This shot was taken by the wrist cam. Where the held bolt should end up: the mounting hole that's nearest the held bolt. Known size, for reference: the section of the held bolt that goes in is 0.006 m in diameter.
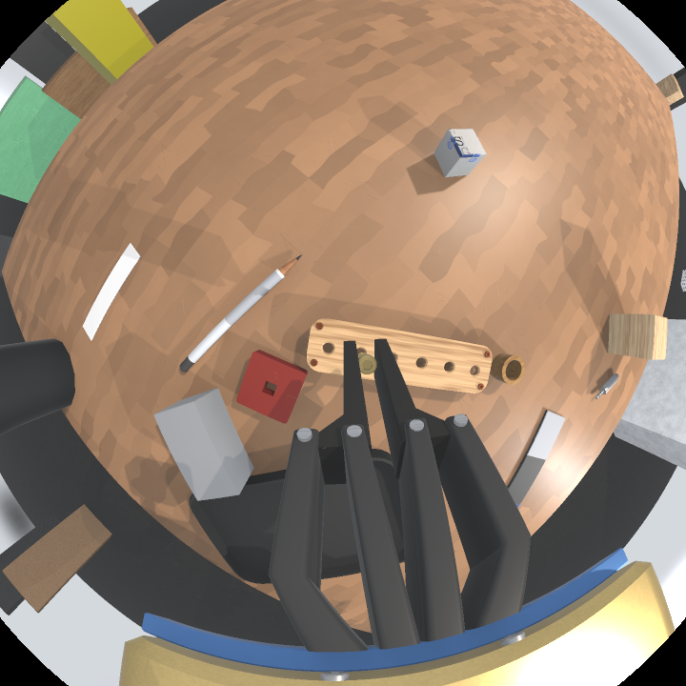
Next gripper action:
It's lined up and straight, so push it straight in.

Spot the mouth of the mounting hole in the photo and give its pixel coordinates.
(359, 353)

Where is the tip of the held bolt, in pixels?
(362, 357)

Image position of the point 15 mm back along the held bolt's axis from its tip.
(365, 361)

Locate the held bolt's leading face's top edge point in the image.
(362, 352)

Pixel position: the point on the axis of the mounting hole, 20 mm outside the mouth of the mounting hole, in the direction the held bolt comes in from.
(362, 357)

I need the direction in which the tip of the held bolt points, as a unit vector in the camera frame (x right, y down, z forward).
[-0.01, -0.08, 1.00]

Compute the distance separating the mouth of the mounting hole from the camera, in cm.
17.4 cm

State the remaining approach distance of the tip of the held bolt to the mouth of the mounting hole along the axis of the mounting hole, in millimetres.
Can't tell exactly when looking along the axis: probably 9 to 28 mm. A side view would settle it.

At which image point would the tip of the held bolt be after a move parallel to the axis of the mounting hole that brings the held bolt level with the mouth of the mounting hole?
(359, 353)

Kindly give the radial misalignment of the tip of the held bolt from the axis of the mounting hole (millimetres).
0.0 mm
